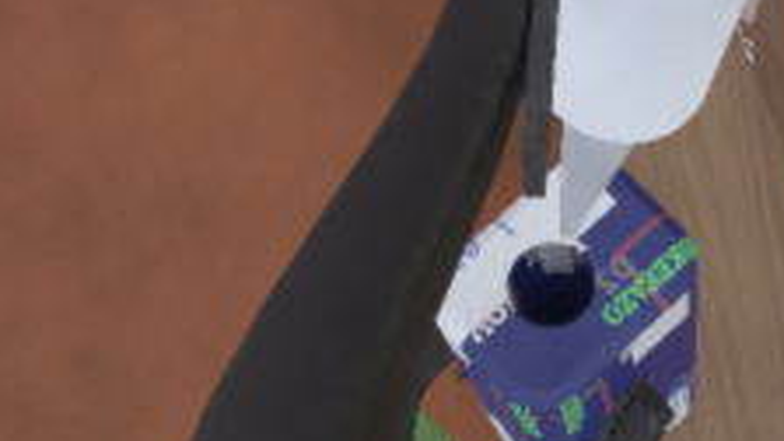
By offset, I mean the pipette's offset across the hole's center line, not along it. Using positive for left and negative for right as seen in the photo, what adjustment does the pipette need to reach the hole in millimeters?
+3.9 mm
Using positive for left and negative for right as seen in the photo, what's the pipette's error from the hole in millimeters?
-3.9 mm
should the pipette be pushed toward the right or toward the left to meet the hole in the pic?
toward the left
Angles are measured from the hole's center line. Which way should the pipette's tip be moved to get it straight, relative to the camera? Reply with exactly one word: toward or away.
away
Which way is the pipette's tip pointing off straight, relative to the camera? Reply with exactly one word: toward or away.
toward
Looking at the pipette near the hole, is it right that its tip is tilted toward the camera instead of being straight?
Yes
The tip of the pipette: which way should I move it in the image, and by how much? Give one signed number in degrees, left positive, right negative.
-11°
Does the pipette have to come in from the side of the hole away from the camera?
Yes
